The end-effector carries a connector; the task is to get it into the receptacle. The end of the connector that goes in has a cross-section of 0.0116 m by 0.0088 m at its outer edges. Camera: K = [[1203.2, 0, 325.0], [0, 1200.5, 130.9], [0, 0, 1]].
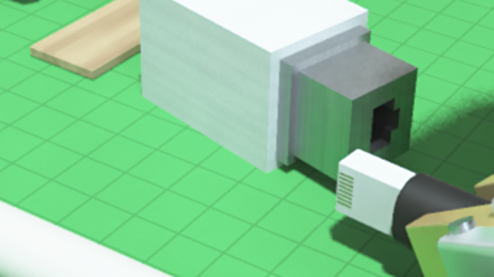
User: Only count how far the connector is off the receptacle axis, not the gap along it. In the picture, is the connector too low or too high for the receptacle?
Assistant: It's too low in the picture.
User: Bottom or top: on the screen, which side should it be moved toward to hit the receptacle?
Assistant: top
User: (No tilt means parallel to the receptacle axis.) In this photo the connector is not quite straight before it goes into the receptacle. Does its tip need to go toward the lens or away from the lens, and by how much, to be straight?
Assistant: Away from the lens, 6°
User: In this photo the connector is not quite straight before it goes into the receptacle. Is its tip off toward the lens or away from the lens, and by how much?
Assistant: Toward the lens, 6°
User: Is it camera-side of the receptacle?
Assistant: Yes.
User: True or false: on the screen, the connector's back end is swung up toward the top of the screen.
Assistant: True
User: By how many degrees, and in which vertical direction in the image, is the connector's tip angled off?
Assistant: 6° down
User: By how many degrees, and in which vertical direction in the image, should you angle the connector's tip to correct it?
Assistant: 6° up
